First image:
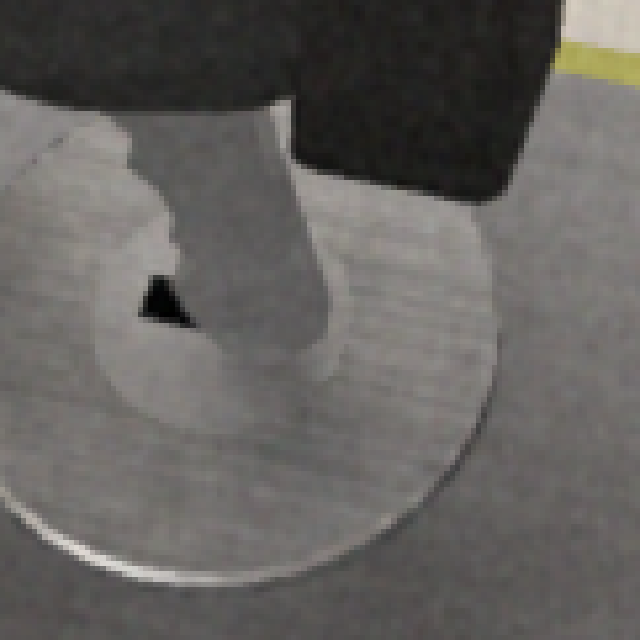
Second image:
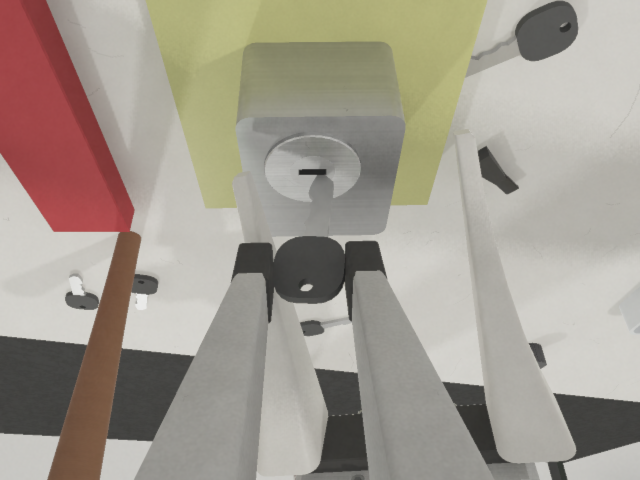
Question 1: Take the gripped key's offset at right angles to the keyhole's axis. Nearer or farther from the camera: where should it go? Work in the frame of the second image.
nearer

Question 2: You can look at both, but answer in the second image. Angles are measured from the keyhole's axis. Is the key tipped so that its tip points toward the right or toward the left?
Its tip points toward the right.

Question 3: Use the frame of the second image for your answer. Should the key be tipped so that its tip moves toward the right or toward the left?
Its tip should move toward the left.

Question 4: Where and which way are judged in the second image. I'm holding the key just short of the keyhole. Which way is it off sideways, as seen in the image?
Right.

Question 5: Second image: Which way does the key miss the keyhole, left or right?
right

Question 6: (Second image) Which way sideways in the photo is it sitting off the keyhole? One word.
right

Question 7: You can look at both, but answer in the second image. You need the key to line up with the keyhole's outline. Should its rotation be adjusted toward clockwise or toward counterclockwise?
It should be adjusted toward clockwise.

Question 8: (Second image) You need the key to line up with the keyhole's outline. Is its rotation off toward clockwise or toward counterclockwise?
It's off toward counterclockwise.

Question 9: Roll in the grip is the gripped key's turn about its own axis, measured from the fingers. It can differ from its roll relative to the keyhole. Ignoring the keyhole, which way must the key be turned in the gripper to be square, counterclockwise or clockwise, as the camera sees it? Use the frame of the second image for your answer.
It must be turned clockwise in the gripper.
